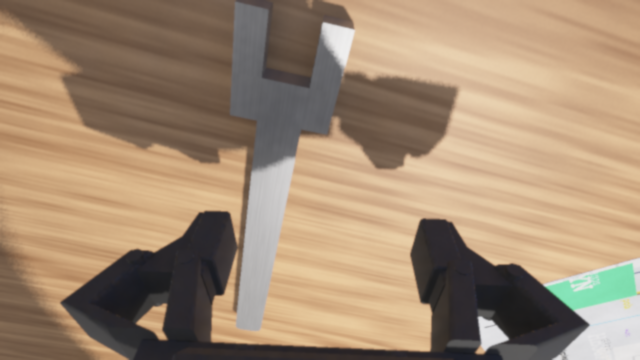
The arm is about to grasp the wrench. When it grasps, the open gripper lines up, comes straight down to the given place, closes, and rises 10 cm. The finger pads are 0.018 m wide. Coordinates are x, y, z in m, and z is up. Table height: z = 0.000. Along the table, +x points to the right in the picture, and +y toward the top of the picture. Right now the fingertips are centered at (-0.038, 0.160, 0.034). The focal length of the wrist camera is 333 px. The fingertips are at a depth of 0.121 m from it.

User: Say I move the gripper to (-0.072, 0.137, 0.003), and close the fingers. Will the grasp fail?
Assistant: No

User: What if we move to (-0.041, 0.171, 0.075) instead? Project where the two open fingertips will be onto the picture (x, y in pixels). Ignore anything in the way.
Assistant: (177, 323) and (440, 334)

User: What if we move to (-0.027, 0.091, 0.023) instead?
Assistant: (281, 306) and (407, 312)

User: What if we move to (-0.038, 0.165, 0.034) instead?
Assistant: (232, 221) and (416, 228)

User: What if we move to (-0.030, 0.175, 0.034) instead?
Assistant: (253, 201) and (447, 208)

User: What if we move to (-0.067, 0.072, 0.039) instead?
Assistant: (206, 350) and (330, 356)
